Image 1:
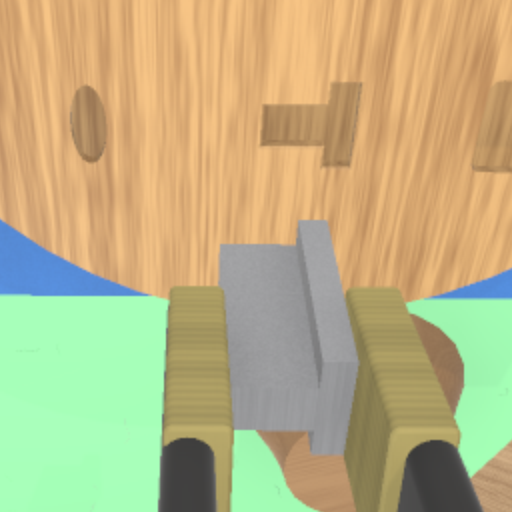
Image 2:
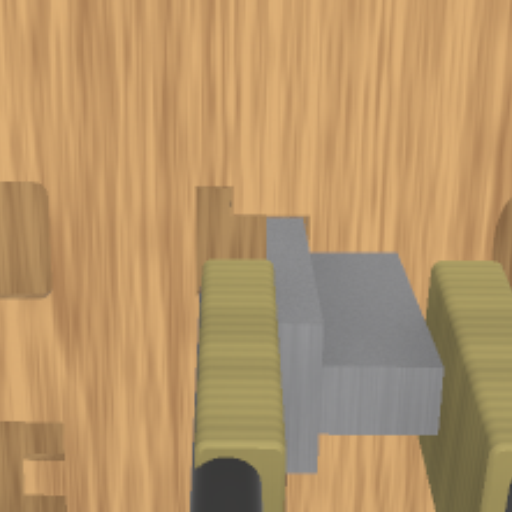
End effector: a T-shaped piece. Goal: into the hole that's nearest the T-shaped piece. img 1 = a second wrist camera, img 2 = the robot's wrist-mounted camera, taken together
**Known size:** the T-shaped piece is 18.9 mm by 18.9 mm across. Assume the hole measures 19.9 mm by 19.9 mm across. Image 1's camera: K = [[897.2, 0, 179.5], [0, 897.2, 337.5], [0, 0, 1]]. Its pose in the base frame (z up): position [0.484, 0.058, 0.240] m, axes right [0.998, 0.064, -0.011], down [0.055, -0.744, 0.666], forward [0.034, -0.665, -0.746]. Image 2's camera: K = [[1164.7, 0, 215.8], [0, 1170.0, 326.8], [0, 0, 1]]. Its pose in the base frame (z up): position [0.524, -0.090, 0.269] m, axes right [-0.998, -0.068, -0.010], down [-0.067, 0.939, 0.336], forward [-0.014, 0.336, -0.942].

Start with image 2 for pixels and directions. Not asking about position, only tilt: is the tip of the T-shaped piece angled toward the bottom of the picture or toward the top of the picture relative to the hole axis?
Up
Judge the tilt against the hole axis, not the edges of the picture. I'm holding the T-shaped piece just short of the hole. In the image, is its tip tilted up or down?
Up
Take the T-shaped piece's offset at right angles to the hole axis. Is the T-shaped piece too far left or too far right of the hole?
right
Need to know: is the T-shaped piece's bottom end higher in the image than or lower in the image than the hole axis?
Higher
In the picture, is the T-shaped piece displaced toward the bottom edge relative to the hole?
No
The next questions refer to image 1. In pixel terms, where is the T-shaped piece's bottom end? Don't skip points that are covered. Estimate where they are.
[270, 264]
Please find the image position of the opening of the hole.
[309, 126]
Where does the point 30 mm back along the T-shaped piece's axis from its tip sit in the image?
[283, 370]
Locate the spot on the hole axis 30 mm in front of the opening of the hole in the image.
[324, 205]
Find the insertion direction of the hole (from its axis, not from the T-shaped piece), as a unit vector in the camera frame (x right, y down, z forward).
[0.01, -0.67, 0.75]
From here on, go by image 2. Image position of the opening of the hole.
[251, 243]
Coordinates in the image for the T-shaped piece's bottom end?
[330, 280]
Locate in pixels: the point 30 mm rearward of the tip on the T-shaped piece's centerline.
[350, 367]
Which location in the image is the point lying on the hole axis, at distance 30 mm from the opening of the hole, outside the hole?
[255, 295]
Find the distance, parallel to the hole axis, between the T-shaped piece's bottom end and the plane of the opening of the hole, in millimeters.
41 mm
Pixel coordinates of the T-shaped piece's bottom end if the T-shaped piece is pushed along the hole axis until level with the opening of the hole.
[311, 211]
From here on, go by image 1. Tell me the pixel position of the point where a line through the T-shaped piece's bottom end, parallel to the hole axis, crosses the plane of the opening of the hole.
[258, 150]
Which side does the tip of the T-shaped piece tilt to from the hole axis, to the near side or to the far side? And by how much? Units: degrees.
Far side, 3.1 deg
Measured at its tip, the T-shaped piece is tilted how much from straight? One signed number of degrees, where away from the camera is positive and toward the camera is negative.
+3.1°
